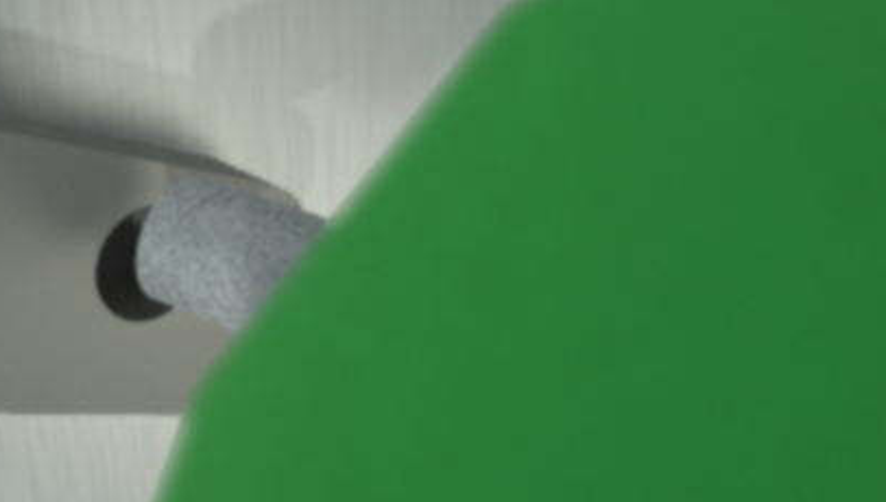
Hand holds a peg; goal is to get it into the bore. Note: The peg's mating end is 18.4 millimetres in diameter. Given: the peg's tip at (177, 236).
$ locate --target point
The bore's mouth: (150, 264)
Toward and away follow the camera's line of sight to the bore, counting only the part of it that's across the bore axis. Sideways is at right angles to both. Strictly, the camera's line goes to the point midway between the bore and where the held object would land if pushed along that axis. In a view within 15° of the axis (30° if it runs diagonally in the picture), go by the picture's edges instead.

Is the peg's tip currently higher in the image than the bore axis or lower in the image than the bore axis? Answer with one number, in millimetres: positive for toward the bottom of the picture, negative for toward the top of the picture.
-5.4
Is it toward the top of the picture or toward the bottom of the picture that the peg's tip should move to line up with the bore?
down
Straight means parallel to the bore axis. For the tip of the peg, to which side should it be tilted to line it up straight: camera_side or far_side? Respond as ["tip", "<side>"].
["tip", "far_side"]
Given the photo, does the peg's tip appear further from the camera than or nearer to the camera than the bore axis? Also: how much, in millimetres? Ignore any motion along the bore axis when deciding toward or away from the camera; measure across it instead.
nearer, 8.4 mm
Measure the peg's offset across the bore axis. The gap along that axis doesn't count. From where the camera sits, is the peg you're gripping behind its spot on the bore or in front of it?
In front
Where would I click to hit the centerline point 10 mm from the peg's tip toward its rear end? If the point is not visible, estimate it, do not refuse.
(238, 259)
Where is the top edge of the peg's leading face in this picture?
(204, 176)
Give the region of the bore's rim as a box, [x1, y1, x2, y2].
[95, 204, 202, 321]
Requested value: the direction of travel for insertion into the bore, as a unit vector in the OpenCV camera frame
[-0.64, -0.34, 0.69]
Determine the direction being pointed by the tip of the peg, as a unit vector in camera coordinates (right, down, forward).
[-0.87, -0.33, 0.37]
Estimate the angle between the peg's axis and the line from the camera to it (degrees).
59.8°
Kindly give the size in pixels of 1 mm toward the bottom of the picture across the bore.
6.6
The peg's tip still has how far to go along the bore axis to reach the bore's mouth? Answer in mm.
13.0 mm
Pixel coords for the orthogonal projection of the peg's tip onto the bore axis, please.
(198, 293)
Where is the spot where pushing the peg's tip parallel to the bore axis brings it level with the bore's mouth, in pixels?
(129, 209)
